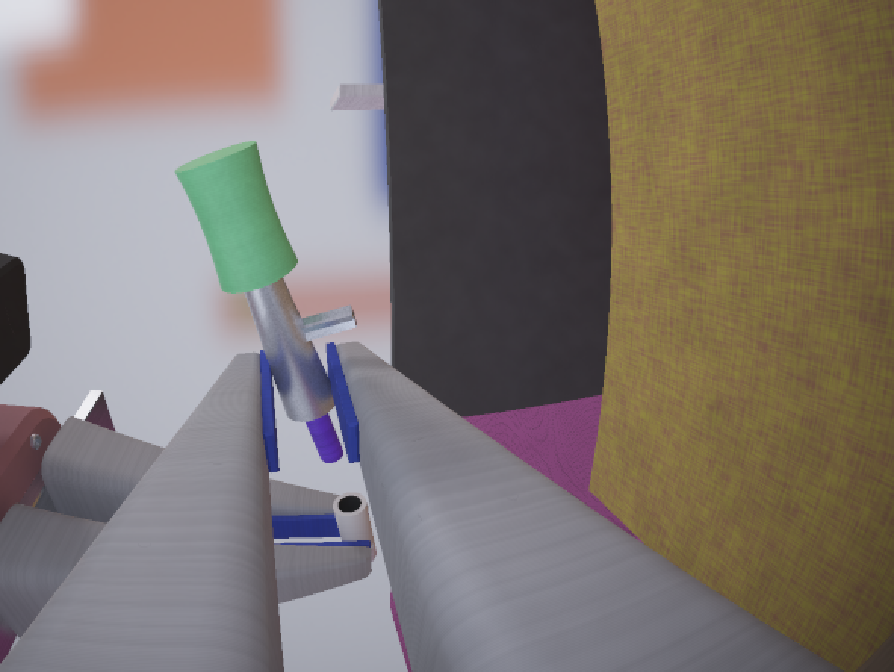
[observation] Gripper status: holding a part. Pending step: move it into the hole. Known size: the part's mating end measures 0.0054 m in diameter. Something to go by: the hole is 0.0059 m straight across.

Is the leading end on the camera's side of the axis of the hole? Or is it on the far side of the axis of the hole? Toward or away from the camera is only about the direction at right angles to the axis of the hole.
camera's side
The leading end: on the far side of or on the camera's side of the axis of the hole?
camera's side
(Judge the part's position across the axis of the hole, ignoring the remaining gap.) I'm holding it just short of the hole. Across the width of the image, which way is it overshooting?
To the left.
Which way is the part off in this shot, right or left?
It's off to the left.
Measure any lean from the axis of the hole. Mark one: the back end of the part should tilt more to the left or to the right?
right
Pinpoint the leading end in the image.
[332, 455]
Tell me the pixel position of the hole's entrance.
[349, 504]
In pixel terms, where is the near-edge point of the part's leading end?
[334, 462]
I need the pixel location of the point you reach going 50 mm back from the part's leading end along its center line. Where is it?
[253, 257]
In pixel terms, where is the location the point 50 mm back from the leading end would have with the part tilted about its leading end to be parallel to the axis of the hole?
[284, 249]
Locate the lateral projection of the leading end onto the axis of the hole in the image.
[333, 434]
